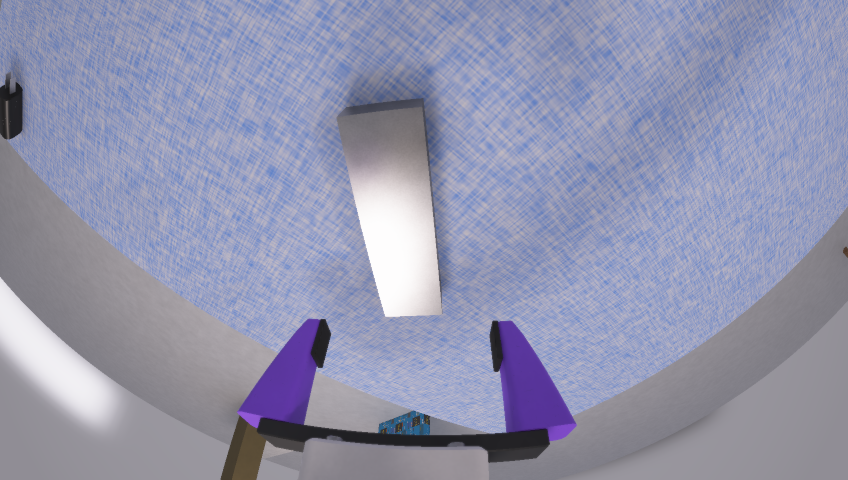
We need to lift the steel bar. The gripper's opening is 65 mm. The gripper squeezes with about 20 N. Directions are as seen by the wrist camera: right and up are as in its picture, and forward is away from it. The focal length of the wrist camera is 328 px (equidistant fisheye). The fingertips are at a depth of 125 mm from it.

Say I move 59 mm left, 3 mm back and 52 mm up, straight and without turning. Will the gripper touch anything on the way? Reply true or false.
false
